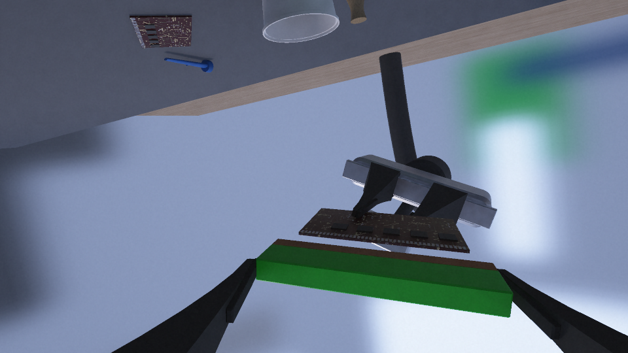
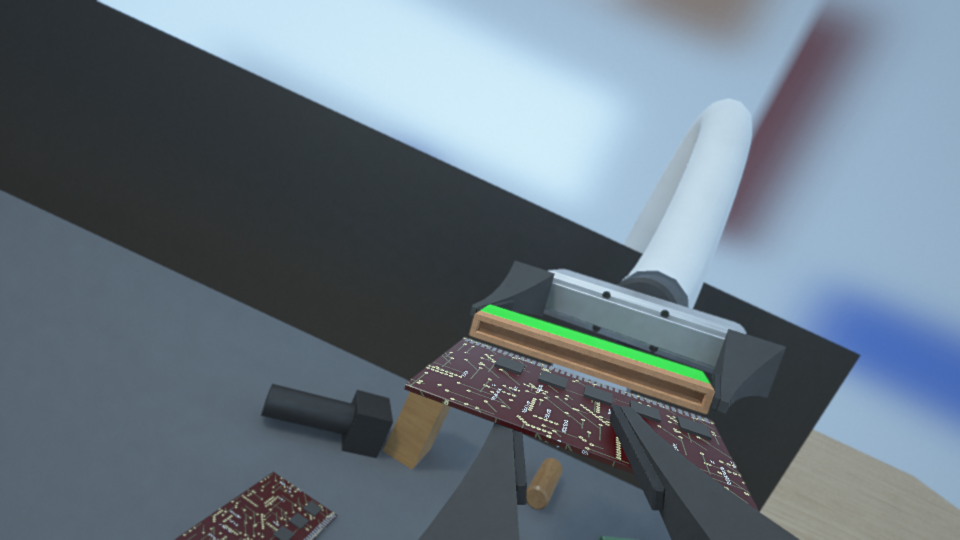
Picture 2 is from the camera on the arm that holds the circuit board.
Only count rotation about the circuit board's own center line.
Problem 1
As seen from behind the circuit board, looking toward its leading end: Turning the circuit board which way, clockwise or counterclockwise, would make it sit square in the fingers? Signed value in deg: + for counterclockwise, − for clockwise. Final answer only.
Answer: +14.0
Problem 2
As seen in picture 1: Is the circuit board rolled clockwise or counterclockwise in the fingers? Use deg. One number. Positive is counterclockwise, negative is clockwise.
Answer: +14.0
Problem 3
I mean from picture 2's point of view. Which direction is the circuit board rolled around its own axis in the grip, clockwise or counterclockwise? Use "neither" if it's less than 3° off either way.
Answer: Clockwise
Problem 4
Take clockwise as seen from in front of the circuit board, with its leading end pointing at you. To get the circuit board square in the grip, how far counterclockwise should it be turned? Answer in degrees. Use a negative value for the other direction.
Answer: -14.0
